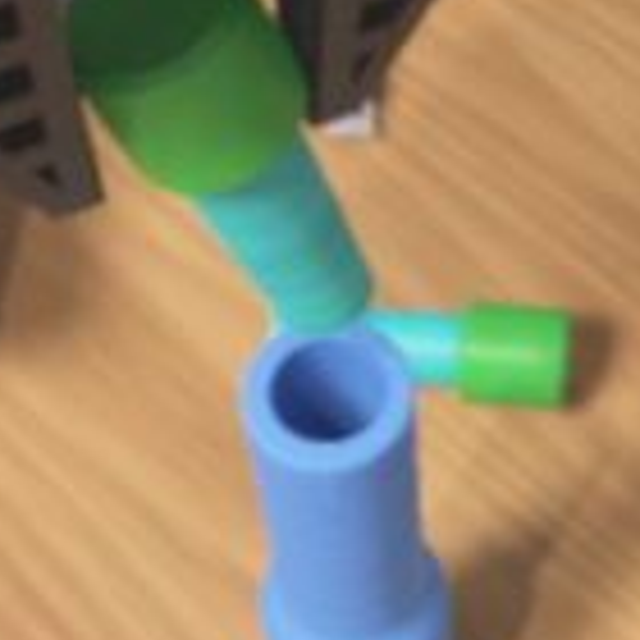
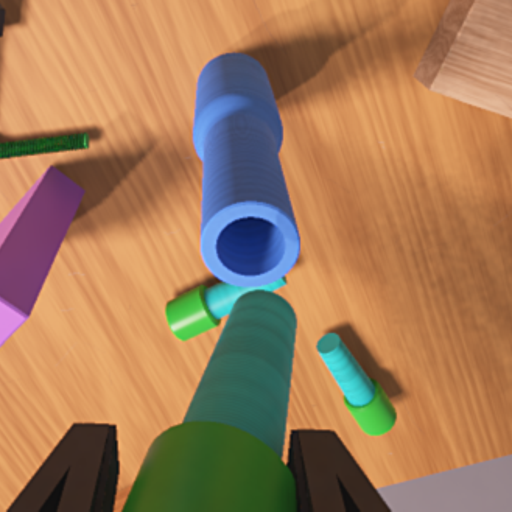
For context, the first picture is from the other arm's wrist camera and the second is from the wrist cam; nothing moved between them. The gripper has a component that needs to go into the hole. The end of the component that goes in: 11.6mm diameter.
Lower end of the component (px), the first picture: (325, 292)
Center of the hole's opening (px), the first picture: (328, 390)
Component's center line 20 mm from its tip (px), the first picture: (255, 179)
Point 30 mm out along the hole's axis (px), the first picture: (308, 228)
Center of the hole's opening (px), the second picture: (250, 247)
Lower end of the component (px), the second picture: (263, 318)
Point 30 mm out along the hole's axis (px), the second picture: (264, 371)
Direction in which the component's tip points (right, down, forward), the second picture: [0.26, -0.29, 0.92]
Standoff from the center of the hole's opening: 19.1 mm
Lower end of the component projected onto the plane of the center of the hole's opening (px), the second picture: (255, 248)
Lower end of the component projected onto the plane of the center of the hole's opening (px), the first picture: (336, 390)

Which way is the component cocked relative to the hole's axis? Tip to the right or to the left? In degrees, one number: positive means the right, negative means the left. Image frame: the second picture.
+13

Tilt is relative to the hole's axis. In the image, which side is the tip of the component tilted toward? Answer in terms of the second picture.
Right

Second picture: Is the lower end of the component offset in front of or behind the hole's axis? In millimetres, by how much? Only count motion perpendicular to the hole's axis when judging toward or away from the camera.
0.5 mm behind

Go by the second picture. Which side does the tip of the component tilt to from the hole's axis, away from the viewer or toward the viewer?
Away

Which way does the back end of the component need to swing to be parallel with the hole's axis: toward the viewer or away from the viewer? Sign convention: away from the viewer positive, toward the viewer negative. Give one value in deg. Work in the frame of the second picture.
+7

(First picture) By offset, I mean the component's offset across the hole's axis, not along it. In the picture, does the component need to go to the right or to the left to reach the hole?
It needs to go to the left.
